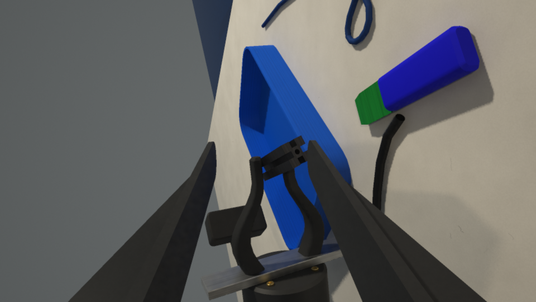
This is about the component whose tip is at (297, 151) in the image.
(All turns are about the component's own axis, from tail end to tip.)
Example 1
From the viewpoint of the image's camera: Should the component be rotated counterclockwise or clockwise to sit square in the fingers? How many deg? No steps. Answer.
16° clockwise
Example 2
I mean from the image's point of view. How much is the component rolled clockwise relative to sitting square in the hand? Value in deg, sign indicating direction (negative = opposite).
-16
